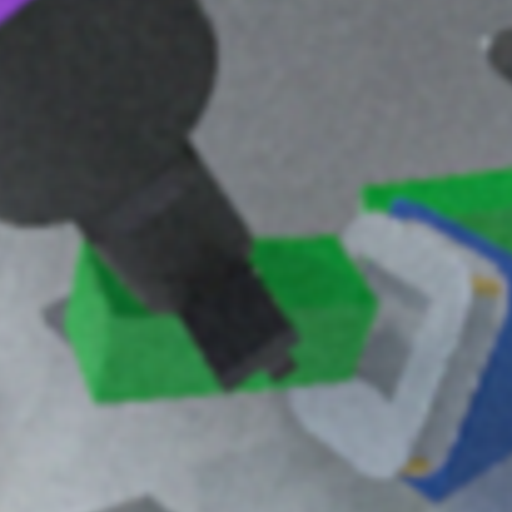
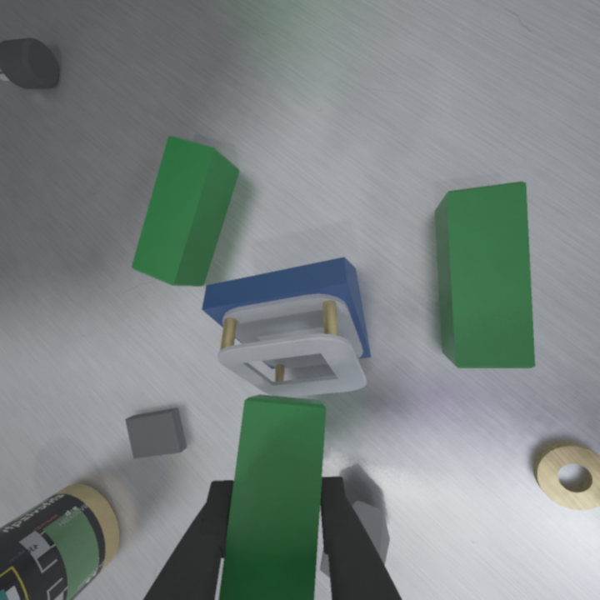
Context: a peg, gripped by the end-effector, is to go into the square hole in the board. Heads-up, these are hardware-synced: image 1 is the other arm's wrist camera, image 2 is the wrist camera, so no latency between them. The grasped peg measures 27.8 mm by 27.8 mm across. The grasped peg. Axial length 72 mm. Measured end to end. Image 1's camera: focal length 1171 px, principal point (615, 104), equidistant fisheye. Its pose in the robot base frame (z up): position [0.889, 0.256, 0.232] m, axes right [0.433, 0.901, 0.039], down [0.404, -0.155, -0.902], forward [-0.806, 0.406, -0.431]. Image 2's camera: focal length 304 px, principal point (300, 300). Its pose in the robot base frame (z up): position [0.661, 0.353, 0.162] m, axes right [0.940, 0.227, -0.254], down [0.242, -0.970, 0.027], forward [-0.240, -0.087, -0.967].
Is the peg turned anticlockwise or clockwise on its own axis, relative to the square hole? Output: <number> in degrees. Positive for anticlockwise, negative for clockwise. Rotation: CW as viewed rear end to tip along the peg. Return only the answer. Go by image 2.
-16.9
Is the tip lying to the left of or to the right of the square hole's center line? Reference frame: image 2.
Left
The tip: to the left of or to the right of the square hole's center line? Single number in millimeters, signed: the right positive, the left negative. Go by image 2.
-2.2
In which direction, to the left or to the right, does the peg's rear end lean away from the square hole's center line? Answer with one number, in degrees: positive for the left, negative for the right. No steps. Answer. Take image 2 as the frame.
+5.0
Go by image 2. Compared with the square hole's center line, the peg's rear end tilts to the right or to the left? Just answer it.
Left
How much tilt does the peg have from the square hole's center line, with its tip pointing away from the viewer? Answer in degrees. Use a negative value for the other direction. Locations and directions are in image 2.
-17.4
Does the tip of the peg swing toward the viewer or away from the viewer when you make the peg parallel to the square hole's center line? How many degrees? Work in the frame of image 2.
Away, 17.4°
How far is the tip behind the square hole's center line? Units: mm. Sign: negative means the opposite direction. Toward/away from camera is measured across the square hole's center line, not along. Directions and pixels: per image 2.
-3.2
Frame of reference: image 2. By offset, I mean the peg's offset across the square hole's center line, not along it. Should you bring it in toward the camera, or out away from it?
Out away from it
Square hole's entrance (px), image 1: (374, 326)
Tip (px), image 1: (346, 308)
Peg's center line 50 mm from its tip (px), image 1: (170, 318)
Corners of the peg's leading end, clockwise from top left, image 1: (340, 239), (381, 303), (353, 376), (315, 311)
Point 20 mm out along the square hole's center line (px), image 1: (321, 319)
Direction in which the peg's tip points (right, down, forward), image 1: [0.74, 0.04, 0.68]
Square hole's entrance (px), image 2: (293, 371)
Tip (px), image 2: (288, 398)
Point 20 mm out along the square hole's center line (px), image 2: (293, 423)
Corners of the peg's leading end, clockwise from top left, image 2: (248, 397), (259, 394), (320, 400), (323, 404)
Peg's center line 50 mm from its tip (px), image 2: (273, 552)
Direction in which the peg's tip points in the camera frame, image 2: [0.09, -0.96, 0.26]
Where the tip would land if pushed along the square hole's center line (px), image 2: (288, 368)
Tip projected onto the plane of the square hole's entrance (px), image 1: (377, 312)
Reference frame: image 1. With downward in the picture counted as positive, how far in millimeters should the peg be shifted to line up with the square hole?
+3.8 mm
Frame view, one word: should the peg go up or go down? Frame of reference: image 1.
down
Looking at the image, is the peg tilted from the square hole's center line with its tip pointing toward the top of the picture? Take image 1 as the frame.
Yes
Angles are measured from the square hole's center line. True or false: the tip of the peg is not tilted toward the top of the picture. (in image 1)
False
